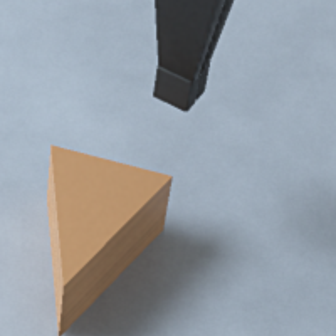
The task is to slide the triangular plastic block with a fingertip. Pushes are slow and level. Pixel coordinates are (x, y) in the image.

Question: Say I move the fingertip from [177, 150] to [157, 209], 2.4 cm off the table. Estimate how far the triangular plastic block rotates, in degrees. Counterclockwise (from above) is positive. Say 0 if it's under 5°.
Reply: -30

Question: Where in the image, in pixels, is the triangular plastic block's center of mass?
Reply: [93, 227]

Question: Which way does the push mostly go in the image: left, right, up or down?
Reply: down
